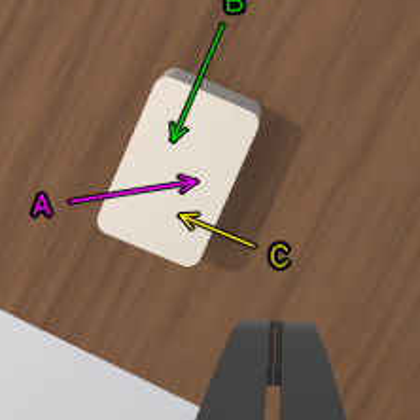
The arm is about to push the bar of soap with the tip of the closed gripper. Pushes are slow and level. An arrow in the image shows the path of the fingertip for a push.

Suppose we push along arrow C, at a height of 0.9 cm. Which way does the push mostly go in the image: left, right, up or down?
left

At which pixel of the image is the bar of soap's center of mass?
(181, 164)

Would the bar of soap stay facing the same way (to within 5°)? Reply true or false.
false
